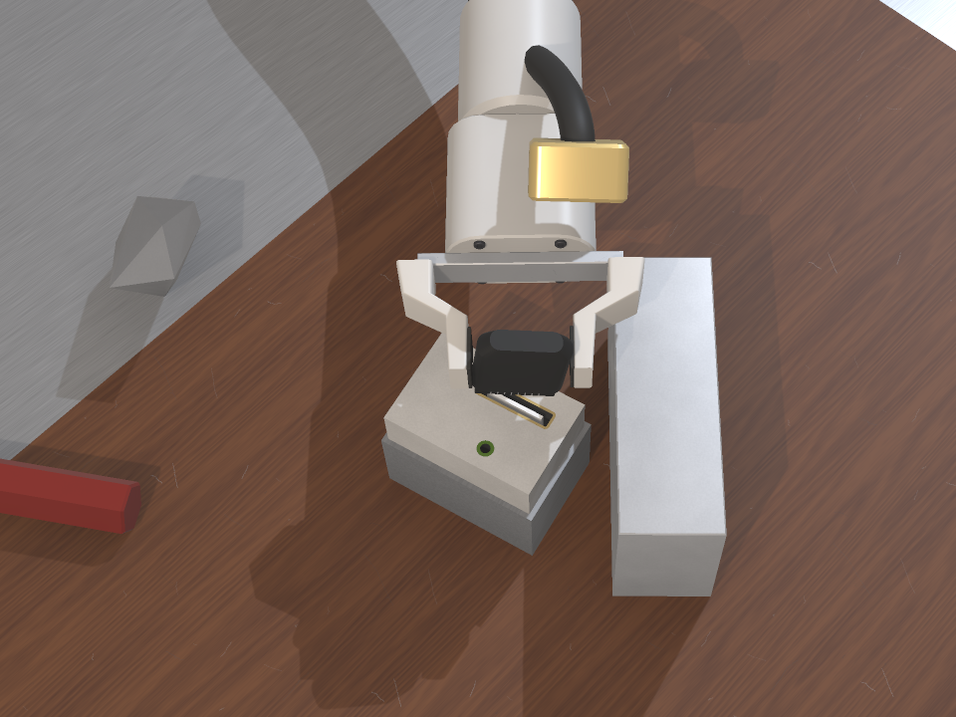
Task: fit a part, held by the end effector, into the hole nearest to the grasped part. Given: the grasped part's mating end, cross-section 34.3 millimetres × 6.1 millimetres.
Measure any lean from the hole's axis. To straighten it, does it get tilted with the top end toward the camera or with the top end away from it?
Top away

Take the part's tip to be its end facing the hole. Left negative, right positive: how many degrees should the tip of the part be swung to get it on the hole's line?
7°

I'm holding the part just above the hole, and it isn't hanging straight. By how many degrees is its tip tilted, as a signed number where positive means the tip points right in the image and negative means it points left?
-7°

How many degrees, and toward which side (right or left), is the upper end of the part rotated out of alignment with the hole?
7° to the right

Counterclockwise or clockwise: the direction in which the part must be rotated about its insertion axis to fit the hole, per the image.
clockwise

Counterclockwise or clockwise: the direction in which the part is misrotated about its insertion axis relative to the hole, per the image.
counterclockwise

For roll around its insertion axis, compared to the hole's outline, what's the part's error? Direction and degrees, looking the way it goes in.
Counterclockwise 30°
